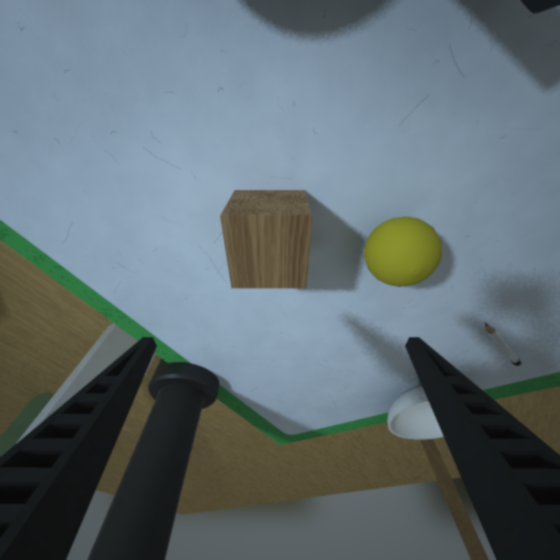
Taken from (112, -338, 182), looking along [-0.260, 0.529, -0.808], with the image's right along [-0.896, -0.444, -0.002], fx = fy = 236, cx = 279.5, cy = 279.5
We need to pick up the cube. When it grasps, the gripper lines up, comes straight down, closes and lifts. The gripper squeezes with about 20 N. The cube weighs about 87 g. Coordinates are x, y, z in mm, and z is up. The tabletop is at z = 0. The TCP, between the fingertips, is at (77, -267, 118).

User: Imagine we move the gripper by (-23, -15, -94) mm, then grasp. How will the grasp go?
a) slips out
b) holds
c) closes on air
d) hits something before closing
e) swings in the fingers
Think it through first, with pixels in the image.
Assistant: Open fingertips: (245, 235) and (389, 235)
Their height above the table: 23 mm
Way in: a finger hits the cube at (240, 259).
Answer: d

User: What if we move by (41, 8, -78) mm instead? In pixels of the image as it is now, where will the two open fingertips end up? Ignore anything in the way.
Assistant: (140, 236) and (299, 236)

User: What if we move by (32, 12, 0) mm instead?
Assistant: (70, 336) and (326, 336)
